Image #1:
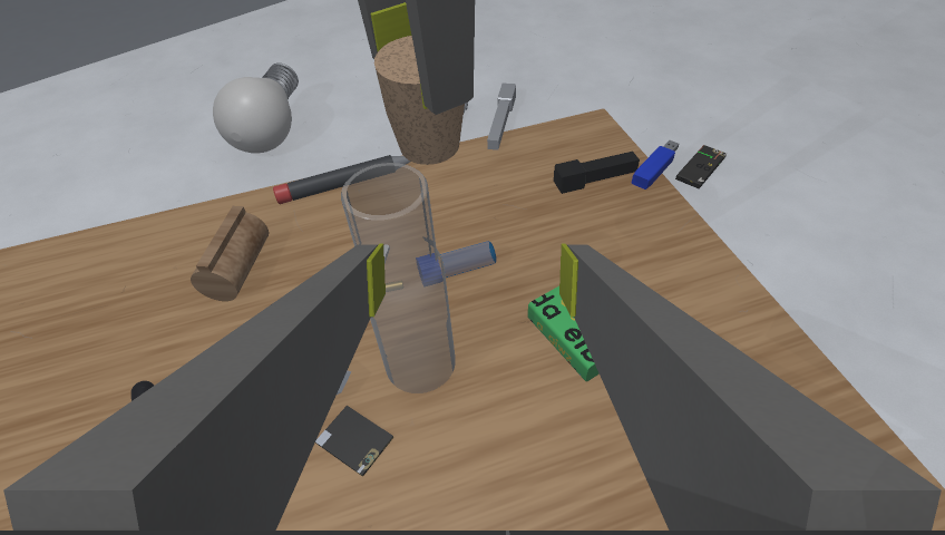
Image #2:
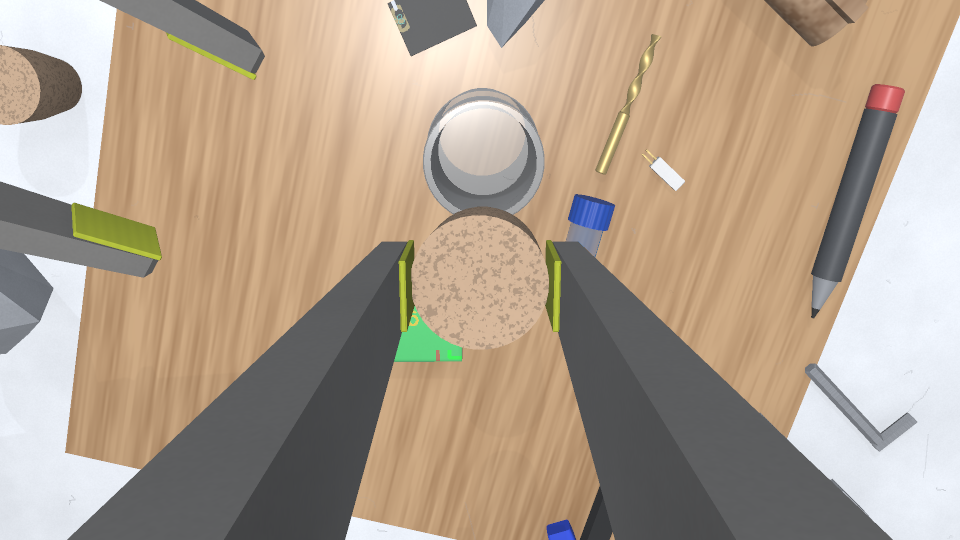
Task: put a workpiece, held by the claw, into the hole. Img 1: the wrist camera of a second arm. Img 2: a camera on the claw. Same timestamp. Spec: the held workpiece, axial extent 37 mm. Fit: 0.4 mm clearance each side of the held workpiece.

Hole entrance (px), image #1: (384,189)
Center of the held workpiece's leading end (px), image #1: (429,145)
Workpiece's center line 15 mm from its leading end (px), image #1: (425,112)
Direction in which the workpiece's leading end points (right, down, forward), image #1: [0.04, 0.63, 0.78]
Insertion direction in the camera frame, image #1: [0.04, 0.67, 0.75]
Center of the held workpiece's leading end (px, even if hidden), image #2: (485,249)
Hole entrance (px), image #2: (483,162)
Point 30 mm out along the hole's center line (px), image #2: (484,176)
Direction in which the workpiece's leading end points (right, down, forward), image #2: [0.05, -0.24, 0.97]
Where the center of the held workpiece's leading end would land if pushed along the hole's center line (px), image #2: (485,240)
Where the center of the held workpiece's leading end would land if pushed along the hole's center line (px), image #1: (432,167)

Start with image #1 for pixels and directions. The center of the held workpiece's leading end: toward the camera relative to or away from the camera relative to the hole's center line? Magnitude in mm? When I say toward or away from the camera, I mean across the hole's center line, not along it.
Away, 9.0 mm

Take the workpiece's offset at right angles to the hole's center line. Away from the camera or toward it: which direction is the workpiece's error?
Away from the camera.

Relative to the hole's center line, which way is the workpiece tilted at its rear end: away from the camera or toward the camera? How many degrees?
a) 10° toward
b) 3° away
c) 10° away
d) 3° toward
d

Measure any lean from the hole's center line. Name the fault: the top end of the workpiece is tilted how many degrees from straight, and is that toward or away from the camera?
3 degrees toward the camera

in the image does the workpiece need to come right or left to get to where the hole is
left
